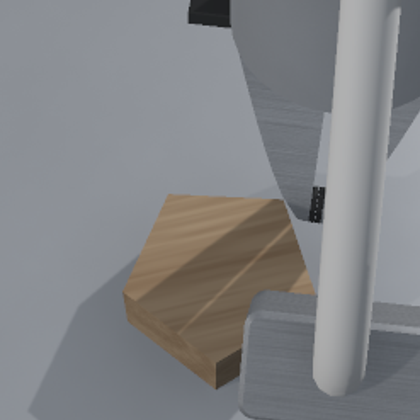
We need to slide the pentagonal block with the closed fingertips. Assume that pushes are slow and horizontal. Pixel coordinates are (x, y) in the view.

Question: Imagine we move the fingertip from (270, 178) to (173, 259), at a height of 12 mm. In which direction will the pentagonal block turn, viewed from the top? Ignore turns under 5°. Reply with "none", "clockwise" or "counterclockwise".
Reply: counterclockwise
